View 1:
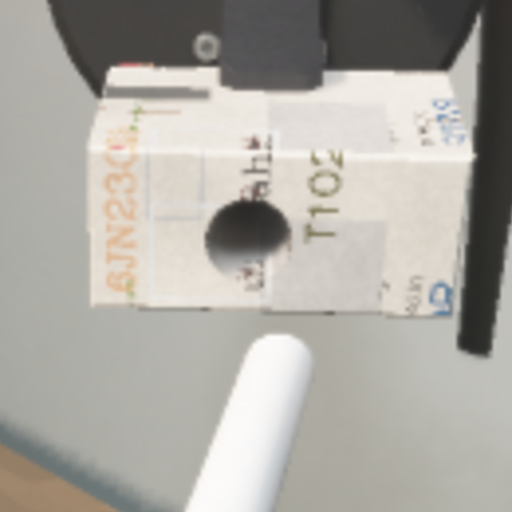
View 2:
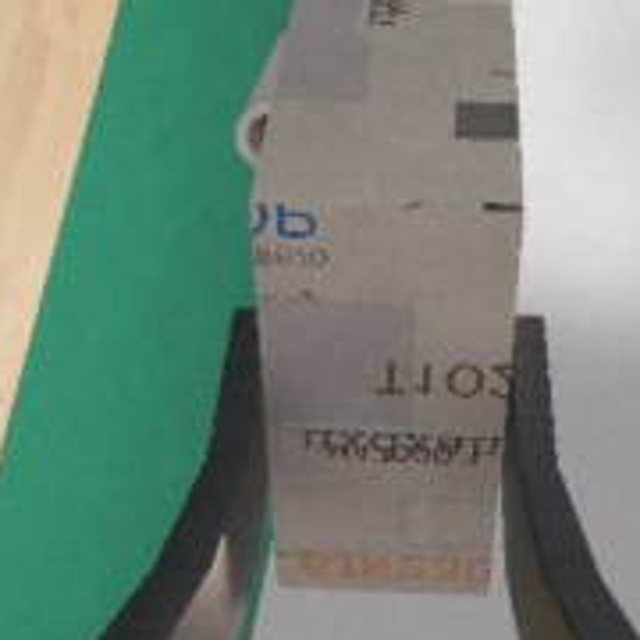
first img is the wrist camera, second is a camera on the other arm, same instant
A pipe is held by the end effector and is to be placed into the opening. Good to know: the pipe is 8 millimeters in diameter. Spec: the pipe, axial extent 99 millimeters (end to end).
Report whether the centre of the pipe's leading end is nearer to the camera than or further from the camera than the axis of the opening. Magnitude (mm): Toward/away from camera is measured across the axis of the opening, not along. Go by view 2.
2.6 mm nearer

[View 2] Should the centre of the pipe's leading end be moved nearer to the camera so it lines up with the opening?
no

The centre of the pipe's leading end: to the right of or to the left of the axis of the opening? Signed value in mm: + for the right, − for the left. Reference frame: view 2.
-12.6

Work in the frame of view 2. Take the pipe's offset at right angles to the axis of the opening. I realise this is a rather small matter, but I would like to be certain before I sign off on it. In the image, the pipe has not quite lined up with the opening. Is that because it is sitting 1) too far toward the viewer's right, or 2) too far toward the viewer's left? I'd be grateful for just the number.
2

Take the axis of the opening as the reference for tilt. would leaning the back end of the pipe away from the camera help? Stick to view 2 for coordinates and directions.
no

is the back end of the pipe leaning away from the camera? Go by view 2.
yes

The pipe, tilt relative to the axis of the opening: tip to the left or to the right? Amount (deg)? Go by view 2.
4° left
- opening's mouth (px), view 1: [248, 241]
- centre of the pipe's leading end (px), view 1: [279, 367]
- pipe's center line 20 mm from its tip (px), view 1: [254, 443]
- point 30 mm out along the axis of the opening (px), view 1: [246, 360]
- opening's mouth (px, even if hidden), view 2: [393, 216]
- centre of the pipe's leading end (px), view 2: [275, 139]
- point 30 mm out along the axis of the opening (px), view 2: [404, 61]
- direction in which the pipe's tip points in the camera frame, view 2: [-0.10, 0.52, -0.85]
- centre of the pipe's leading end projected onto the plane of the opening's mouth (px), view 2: [267, 176]
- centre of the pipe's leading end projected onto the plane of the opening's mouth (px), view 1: [279, 342]

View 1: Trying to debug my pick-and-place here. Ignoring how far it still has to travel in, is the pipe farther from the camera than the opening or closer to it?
Farther

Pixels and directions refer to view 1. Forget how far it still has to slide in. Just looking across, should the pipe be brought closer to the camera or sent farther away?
closer

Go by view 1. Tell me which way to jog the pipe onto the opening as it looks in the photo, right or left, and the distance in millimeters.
Left, 3.5 millimeters

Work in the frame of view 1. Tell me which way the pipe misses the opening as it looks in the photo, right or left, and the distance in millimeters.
Right, 3.5 millimeters
